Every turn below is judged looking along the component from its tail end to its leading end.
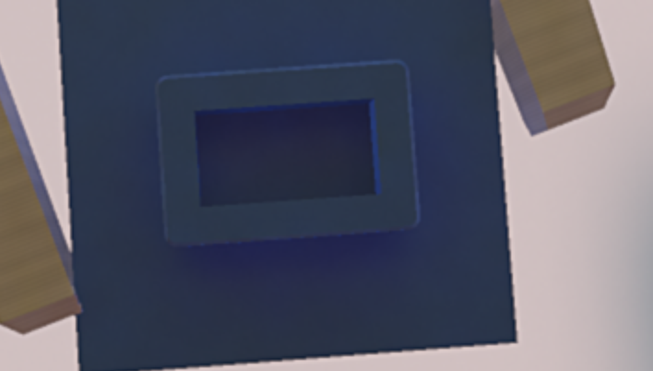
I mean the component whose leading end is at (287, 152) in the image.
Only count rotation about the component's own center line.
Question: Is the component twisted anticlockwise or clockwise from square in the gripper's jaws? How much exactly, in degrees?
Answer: 17° anticlockwise
